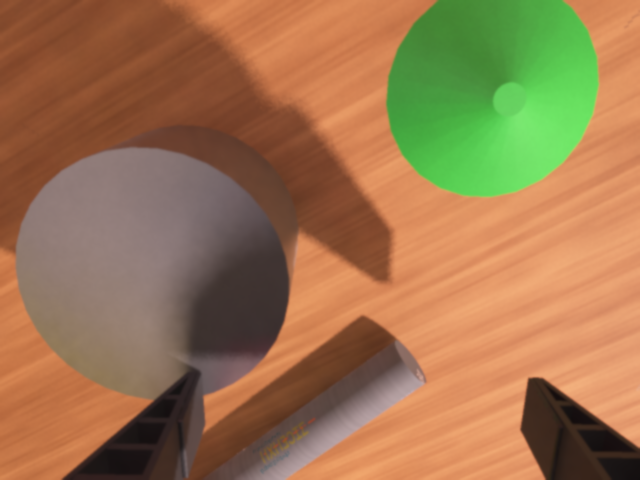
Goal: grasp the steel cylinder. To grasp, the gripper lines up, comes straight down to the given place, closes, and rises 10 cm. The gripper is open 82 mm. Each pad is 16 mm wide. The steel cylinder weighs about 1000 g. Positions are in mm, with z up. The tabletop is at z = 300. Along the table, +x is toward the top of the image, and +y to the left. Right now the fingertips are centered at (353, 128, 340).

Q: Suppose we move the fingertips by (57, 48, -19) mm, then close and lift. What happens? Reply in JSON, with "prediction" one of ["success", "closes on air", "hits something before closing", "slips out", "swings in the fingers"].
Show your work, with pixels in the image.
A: Open fingertips: (19, 165) and (338, 169)
Their height above the table: 22 mm
Way in: clear.
The fingers overlap it by 19 mm from their tips.
They meet a corner or a slope.
That's too steep for friction to hold.
Answer: {"prediction": "slips out"}

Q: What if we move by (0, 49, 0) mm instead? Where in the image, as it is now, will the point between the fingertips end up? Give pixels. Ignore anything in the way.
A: (173, 399)

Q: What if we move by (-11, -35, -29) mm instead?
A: (470, 375)
